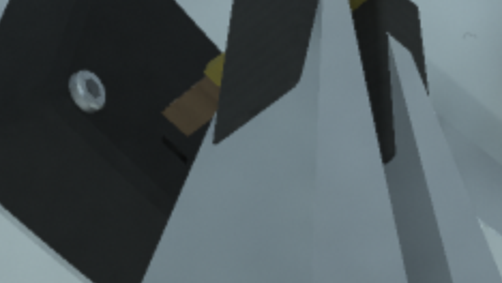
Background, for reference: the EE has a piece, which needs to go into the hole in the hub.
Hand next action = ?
Swing the piece's back end 9 deg down in the image and 6 deg farther from the camera, pivoting on its tip. Turn it 10 deg counterclockwise, as seen from its back end. Shift the piece 4 mm down in the image and 2 mm farther from the camera. Then guide it straight in.
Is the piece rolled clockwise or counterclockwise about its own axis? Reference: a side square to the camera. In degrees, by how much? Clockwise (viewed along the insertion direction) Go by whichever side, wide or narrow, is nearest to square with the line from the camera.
Hard to tell from this view: somewhere between 13 deg counterclockwise and 41 deg counterclockwise. I'd look again from closer, or from another side.
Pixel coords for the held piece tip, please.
(175, 123)
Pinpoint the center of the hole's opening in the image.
(175, 150)
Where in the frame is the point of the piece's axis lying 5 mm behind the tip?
(196, 106)
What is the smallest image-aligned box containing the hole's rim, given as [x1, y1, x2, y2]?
[162, 135, 188, 165]
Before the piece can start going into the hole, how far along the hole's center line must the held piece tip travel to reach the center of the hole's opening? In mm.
4 mm
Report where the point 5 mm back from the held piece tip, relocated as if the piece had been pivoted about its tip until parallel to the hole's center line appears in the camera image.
(200, 110)
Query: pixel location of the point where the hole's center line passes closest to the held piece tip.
(193, 141)
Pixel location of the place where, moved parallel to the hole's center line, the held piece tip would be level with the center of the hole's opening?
(156, 132)
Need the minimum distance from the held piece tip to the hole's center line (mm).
5 mm
